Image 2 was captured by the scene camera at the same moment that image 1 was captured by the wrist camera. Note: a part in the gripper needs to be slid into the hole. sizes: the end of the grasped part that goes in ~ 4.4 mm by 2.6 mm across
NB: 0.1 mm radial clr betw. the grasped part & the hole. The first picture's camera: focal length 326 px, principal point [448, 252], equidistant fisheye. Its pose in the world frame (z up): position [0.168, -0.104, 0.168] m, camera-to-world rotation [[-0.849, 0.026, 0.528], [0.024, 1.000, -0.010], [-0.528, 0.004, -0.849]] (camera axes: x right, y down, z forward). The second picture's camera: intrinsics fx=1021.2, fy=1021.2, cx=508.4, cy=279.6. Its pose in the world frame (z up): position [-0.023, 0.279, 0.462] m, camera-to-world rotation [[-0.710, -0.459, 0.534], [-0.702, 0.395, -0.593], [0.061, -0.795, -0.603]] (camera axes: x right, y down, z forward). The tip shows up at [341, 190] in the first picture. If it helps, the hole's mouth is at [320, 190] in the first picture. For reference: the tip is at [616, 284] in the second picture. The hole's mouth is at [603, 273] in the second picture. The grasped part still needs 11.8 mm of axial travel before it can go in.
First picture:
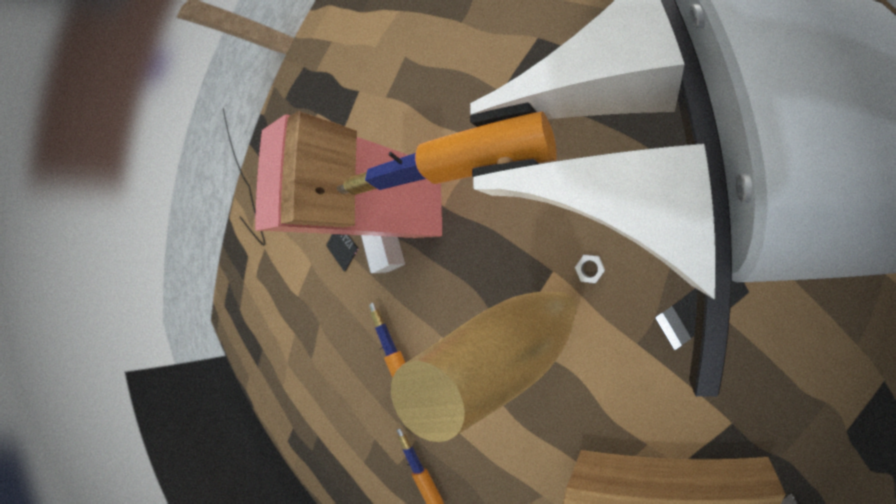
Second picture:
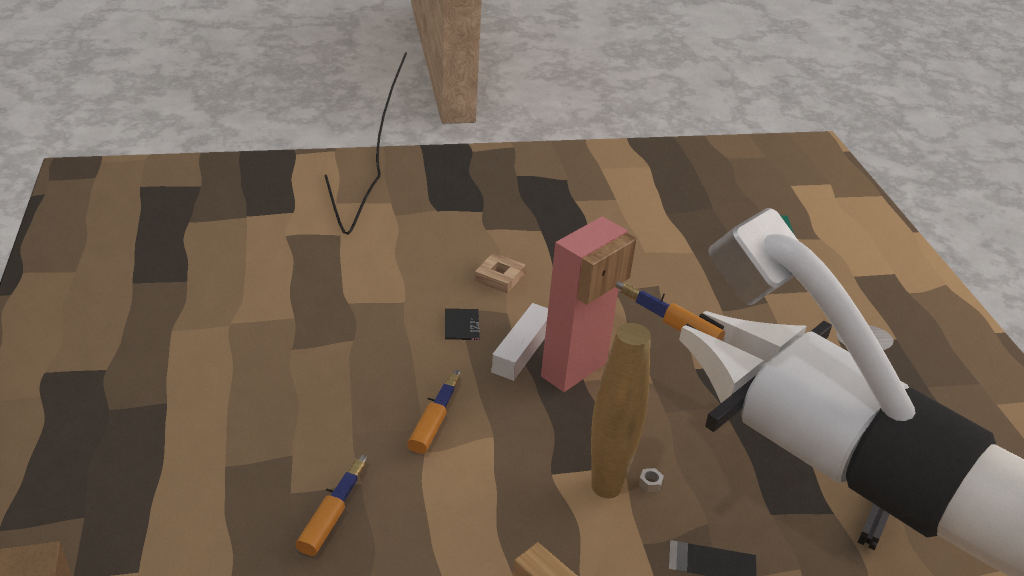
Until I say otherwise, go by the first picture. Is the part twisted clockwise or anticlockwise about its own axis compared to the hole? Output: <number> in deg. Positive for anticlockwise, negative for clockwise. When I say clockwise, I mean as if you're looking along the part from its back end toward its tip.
-19
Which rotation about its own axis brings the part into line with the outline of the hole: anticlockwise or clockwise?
Anticlockwise
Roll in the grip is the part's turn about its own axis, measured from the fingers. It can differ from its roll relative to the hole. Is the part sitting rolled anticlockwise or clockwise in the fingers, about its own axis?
Clockwise
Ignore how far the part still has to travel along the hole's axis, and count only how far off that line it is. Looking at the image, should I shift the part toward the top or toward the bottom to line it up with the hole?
Shift it toward the top of the image.
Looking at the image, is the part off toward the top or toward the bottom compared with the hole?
It's off toward the bottom of the image.
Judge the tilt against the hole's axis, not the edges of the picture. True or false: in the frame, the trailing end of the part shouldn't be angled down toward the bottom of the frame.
False
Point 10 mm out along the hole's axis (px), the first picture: [336, 186]
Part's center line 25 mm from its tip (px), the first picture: [394, 173]
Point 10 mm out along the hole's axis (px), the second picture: [616, 280]
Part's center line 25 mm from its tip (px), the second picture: [650, 302]
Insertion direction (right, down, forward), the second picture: [-0.71, -0.46, 0.53]
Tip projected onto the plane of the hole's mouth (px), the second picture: [601, 275]
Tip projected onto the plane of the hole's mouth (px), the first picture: [321, 195]
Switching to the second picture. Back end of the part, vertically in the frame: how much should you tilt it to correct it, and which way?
2°, down
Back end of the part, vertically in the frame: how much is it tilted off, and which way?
2°, up
